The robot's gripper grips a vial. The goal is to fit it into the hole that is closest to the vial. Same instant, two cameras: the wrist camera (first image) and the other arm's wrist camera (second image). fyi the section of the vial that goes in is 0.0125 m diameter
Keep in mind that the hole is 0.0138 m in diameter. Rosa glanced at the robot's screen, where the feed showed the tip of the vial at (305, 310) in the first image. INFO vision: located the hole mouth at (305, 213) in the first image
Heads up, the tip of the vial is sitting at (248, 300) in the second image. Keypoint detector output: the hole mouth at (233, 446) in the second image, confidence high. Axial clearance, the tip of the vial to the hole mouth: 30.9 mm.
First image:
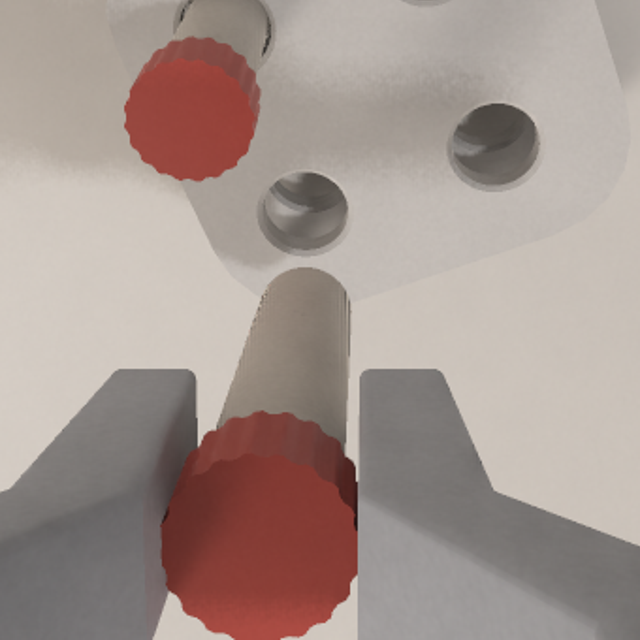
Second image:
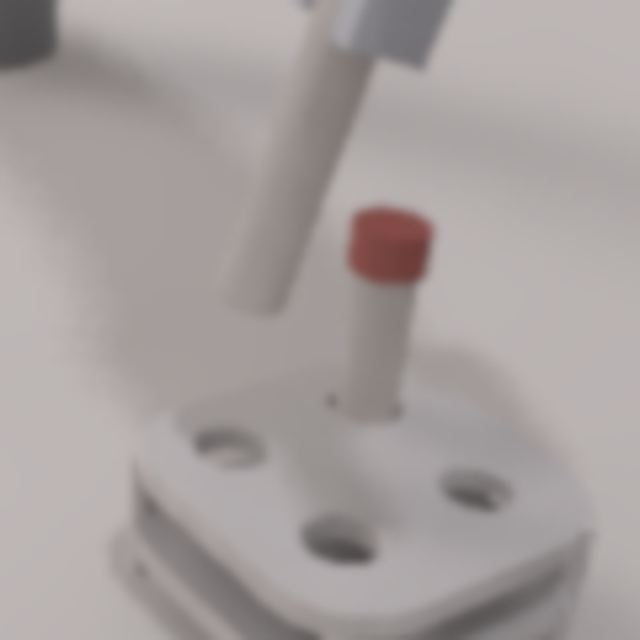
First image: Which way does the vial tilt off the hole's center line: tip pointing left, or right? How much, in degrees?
Right, 2 degrees
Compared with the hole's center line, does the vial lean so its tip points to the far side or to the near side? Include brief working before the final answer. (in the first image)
Tip at (305, 310)
50 mm back along its center line: (278, 450)
If it were straight, that would be at (282, 565)
The difference has a component of 104.1 px to the near side
At about 8.48 px/mm, that's 104.1 / 8.48 = 12.3 mm
Its rear end leans asin(12.3 / 50) = 14° that way, so its tip points to the far side
Answer: Far side
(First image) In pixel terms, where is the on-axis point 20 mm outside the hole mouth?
(298, 271)
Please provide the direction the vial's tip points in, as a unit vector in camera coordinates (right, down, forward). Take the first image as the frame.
[0.00, -0.16, 0.99]
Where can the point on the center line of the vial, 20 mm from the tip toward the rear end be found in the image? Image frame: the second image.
(286, 196)
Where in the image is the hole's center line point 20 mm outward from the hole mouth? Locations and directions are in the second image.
(242, 351)
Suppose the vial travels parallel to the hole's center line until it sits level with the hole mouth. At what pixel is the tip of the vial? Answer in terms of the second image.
(234, 450)
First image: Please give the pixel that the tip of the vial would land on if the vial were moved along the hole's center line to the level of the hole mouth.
(314, 214)
